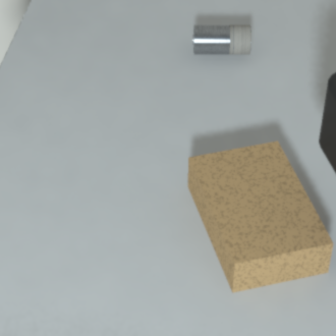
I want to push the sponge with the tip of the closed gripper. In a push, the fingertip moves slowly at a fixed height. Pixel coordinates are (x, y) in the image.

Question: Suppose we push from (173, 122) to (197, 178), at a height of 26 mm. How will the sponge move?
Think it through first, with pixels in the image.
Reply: In the image, it goes mostly down.
The center of mass is at (256, 213). Projected to the push's height, it's at (257, 202).
The push's line passes left of the center of mass.
Pushing down, left of the center of mass, turns it counterclockwise.
Answer: It slides, and turns counterclockwise by about 15° (seen from above).
